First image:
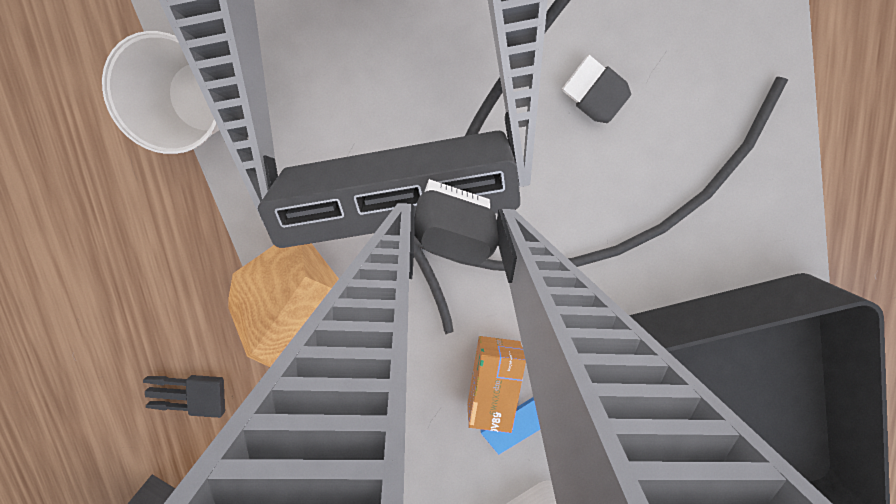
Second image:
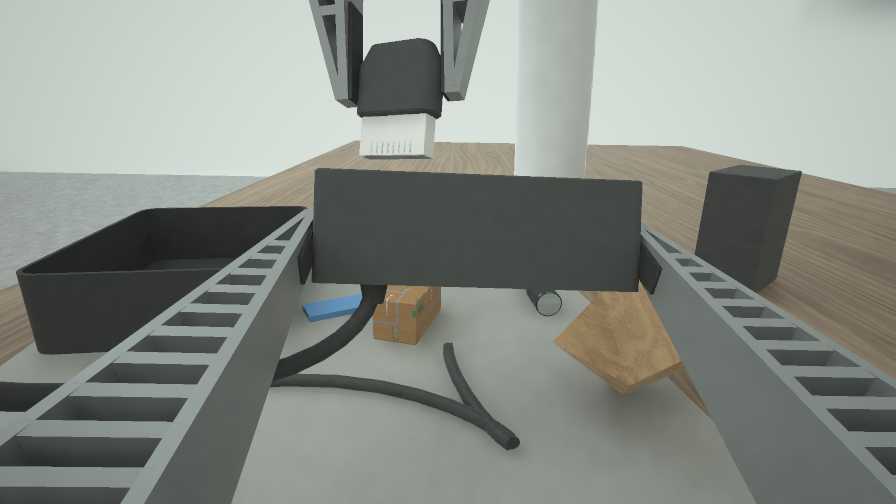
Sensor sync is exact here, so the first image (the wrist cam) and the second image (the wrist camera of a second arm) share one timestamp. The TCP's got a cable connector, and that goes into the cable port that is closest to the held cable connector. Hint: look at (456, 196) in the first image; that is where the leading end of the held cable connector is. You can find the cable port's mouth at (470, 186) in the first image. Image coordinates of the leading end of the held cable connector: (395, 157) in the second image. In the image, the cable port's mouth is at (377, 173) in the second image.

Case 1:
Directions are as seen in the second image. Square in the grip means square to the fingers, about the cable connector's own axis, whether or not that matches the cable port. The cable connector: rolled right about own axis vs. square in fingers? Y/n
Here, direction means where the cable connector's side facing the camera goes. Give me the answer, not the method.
no

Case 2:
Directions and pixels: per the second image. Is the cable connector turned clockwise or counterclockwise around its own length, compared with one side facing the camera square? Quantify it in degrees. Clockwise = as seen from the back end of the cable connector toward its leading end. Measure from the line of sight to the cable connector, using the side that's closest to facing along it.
clockwise, 33°

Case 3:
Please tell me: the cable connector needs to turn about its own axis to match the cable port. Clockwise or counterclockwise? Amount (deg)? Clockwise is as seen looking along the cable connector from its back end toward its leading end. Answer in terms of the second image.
counterclockwise, 29°

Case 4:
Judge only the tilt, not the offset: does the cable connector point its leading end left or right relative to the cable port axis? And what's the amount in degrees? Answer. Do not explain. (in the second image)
left, 2°

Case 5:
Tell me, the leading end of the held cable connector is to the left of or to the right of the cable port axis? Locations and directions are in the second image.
right

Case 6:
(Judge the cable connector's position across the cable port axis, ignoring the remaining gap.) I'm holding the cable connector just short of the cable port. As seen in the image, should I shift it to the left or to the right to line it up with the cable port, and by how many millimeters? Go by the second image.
To the left, 5 mm
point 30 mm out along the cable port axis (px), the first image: (475, 228)
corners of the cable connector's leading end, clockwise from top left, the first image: (428, 179), (489, 199), (483, 212), (423, 193)
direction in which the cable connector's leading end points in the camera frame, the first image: [0.02, -0.55, 0.84]
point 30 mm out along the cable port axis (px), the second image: (380, 70)
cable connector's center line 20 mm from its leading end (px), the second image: (400, 89)
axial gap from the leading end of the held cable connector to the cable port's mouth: 0.005 m
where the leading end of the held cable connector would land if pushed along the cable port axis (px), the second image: (394, 174)
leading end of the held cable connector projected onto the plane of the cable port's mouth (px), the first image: (456, 190)

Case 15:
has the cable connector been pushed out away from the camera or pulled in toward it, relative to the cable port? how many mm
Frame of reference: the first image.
pushed out away from the camera, 1 mm
